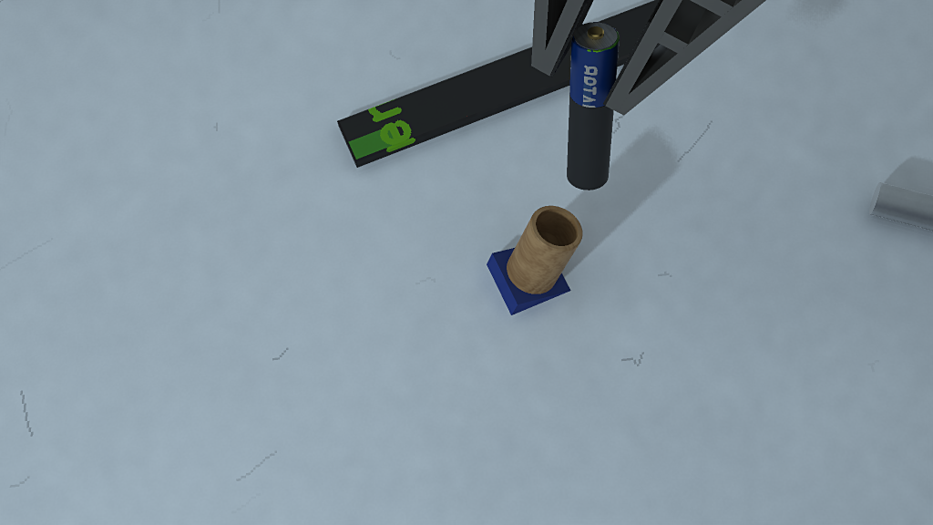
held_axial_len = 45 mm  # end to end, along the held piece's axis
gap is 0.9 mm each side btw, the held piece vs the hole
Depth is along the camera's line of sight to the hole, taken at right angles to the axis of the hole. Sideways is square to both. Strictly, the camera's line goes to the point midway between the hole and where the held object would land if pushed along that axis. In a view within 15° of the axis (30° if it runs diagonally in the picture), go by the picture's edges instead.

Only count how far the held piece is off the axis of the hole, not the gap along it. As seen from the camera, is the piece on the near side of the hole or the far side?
near
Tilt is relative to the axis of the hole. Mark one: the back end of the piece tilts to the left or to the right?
left
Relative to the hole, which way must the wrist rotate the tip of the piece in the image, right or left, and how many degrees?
Left, 18 degrees
